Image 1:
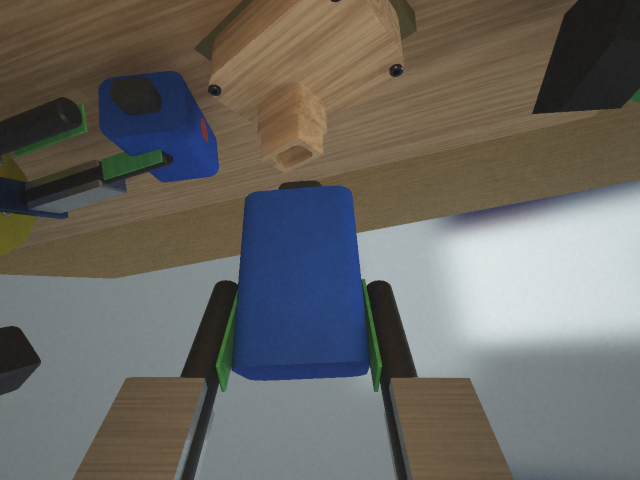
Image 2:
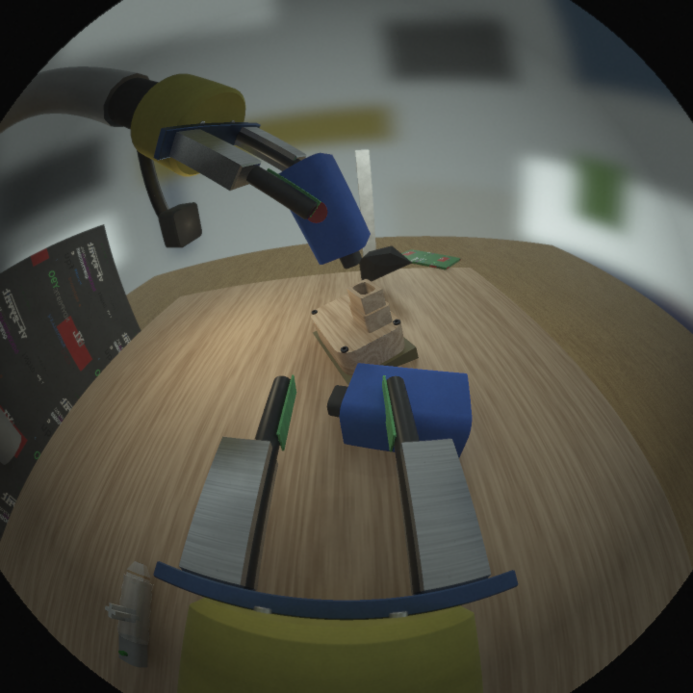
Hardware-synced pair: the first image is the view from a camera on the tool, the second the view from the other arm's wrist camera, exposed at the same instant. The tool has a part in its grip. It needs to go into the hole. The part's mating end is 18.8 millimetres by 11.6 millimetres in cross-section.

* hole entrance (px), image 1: (291, 157)
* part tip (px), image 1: (300, 189)
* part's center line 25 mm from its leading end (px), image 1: (301, 239)
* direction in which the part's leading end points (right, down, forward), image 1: [-0.03, -0.87, 0.49]
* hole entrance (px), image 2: (363, 288)
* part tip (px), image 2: (353, 262)
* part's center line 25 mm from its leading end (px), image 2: (338, 231)
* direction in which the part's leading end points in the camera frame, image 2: [0.42, 0.74, 0.52]
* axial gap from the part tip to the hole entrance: 19 mm
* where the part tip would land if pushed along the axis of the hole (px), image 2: (360, 285)
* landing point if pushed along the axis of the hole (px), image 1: (300, 152)
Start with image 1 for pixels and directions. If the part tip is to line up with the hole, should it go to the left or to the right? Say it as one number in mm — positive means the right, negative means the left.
-4
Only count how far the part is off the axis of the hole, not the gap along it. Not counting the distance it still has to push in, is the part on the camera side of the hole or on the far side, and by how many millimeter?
On the camera side, 4 mm.
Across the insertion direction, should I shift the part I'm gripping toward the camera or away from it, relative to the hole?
I should shift it away from the camera.
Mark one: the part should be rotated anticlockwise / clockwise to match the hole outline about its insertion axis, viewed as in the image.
anticlockwise
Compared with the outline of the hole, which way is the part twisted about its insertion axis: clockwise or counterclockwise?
It's twisted clockwise.
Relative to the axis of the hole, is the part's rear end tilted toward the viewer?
yes
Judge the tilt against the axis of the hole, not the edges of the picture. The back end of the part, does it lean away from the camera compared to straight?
No
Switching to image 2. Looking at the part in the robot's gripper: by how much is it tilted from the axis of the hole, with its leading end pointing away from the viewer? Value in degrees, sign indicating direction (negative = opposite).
-4
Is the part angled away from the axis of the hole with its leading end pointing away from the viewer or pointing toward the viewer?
toward
